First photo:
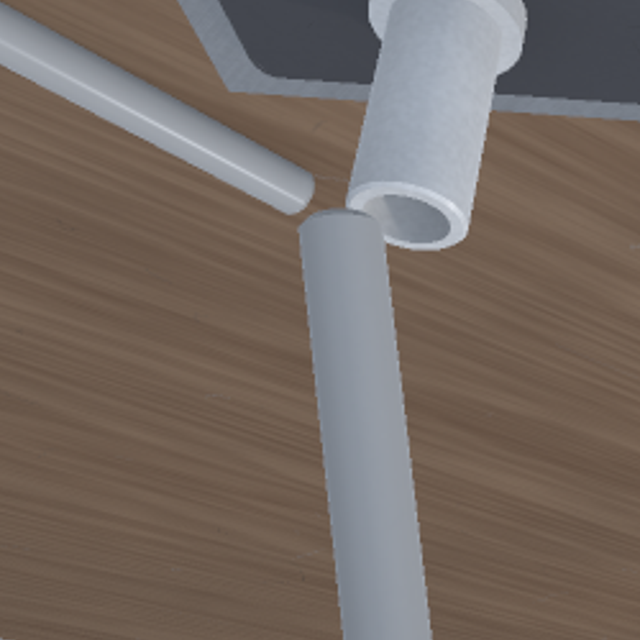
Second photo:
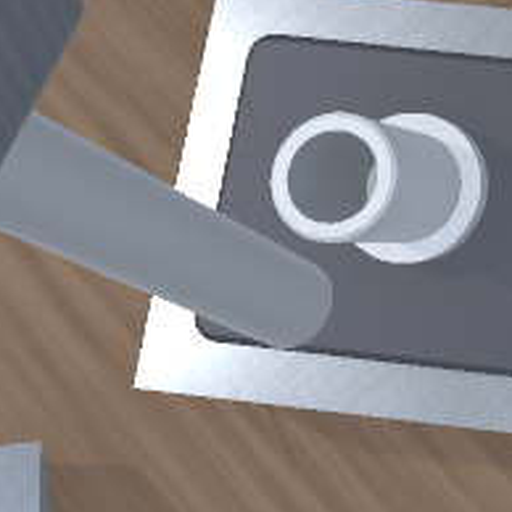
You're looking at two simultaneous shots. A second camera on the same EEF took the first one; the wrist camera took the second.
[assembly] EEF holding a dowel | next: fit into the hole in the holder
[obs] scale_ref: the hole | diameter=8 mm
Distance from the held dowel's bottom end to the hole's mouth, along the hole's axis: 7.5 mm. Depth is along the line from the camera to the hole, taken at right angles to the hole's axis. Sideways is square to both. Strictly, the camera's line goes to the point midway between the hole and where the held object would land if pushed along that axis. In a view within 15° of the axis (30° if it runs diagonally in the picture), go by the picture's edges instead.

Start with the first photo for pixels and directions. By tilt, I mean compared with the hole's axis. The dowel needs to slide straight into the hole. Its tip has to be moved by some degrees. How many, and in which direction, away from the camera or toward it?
9 degrees, away from the camera.
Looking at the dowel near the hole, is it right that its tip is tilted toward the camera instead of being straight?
Yes
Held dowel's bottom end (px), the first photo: [339, 219]
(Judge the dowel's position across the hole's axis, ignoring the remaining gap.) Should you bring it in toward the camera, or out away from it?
Out away from it
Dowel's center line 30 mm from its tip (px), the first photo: [378, 558]
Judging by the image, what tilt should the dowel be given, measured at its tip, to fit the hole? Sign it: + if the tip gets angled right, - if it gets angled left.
17°
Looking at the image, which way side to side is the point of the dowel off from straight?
Left
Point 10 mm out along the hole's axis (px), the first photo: [388, 309]
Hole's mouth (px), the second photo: [332, 176]
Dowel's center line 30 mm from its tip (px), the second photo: [63, 193]
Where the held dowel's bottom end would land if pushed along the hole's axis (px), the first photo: [356, 150]
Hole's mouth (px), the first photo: [406, 219]
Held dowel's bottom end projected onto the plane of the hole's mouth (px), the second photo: [329, 303]
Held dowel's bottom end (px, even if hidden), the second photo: [298, 307]
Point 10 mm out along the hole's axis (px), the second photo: [291, 170]
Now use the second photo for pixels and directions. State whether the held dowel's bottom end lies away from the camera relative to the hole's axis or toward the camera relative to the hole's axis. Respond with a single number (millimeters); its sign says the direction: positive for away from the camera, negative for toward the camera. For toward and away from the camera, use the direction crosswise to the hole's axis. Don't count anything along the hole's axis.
-0.8
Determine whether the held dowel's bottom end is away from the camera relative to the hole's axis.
No
